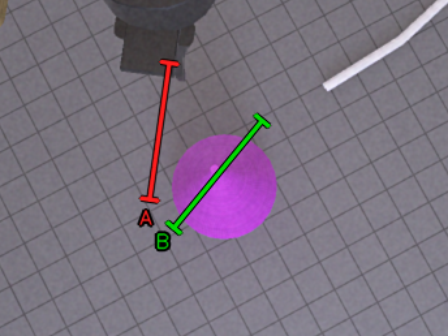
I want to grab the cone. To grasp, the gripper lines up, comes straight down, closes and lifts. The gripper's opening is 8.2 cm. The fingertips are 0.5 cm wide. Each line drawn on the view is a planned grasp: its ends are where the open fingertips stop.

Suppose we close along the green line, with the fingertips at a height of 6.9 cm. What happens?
It's held firmly, and lifts cleanly.
